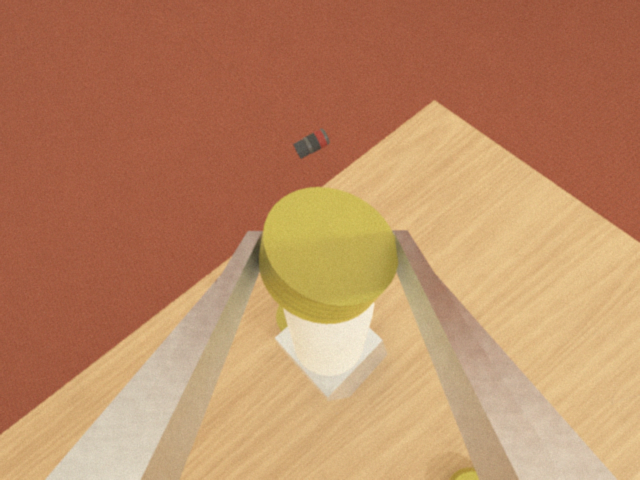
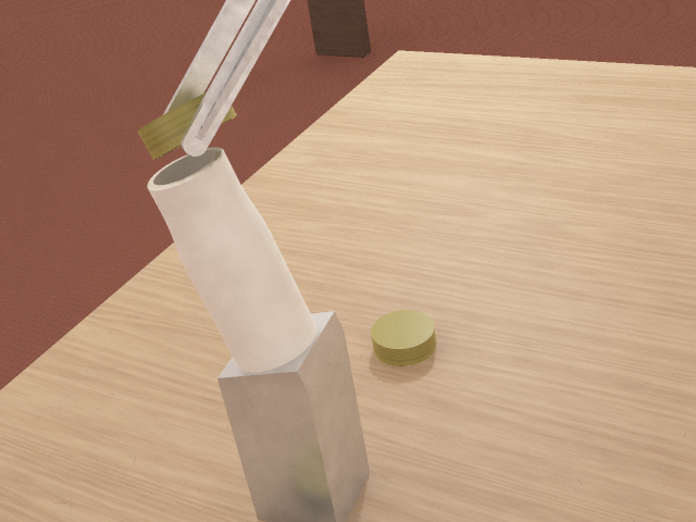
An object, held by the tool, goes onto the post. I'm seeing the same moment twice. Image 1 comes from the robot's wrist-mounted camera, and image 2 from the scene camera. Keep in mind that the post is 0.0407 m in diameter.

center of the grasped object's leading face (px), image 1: [321, 263]
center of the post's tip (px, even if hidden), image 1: [328, 253]
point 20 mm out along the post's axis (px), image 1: [328, 224]
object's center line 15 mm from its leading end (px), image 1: [333, 241]
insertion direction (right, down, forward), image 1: [0.02, 0.56, 0.83]
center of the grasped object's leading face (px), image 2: [195, 137]
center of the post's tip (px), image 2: [184, 167]
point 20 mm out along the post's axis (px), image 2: [165, 130]
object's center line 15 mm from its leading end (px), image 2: [180, 109]
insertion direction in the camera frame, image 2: [0.38, 0.82, 0.42]
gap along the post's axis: 10.8 mm
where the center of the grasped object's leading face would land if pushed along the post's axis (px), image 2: [205, 157]
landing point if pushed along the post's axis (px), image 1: [322, 277]
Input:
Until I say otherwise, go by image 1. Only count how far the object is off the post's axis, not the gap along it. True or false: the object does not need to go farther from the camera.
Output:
False
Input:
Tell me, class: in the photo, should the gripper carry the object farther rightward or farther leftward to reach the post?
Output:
It should carry it farther rightward.
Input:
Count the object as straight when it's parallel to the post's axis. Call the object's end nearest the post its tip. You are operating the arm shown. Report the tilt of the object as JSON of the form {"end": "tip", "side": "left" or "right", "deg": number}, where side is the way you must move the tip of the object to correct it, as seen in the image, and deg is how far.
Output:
{"end": "tip", "side": "right", "deg": 15}
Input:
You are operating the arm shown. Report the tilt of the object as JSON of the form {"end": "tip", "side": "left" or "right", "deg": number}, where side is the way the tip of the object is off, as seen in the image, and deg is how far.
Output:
{"end": "tip", "side": "left", "deg": 15}
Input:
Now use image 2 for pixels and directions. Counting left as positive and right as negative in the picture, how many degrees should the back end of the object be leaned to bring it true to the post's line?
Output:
-2°
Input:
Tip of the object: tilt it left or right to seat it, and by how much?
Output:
Left by 2°
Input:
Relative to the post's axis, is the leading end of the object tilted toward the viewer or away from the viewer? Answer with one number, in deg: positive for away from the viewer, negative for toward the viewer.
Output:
-15
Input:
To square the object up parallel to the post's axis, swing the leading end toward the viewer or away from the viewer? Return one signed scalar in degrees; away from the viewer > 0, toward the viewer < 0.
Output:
15
